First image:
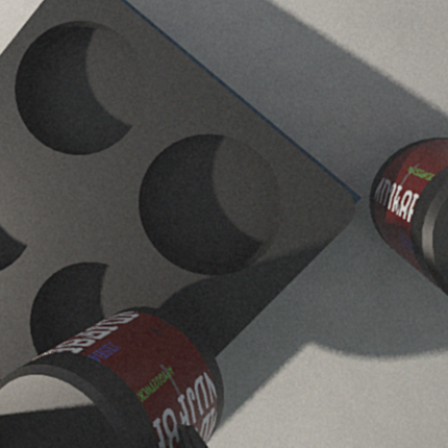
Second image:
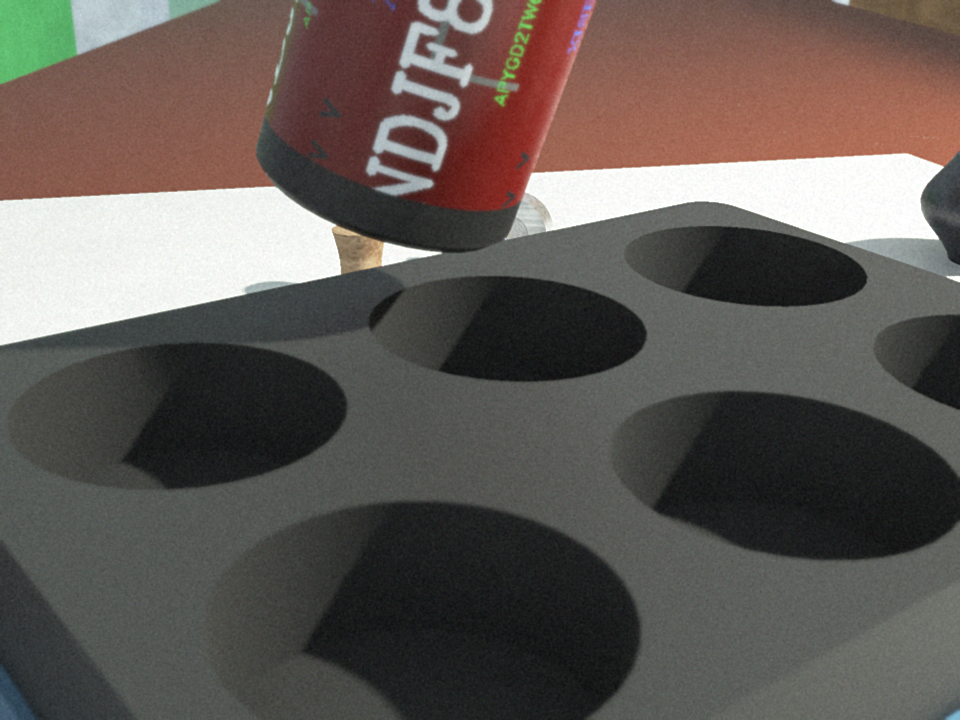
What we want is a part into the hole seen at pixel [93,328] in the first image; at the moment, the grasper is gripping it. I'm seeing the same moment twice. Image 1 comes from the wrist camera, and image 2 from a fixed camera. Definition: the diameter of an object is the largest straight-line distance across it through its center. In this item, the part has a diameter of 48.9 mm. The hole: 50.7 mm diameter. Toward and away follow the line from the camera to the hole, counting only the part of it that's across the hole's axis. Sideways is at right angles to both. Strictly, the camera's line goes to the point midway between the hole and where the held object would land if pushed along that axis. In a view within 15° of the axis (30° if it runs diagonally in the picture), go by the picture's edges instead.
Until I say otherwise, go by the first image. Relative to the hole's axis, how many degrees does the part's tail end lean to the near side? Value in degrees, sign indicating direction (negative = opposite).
-8

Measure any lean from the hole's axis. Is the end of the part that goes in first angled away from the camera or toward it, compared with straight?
toward

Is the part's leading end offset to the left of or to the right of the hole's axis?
right

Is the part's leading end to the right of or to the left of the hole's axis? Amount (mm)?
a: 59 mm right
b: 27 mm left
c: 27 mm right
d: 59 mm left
c

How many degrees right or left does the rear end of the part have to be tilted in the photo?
15° right.

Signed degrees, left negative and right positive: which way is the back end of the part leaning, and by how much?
-15°
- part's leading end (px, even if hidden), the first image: (154, 378)
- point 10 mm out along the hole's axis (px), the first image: (86, 337)
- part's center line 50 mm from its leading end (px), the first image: (77, 443)
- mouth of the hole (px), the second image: (507, 323)
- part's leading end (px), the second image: (383, 194)
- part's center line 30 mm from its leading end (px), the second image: (432, 40)
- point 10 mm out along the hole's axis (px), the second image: (510, 271)
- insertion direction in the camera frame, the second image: [-0.04, 0.91, 0.40]
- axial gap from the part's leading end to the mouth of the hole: 20 mm
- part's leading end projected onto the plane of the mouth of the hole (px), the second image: (382, 293)
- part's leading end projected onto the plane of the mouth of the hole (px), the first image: (162, 356)

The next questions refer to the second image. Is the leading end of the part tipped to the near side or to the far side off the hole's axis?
far side

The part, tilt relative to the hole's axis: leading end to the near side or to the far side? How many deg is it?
far side, 4 degrees
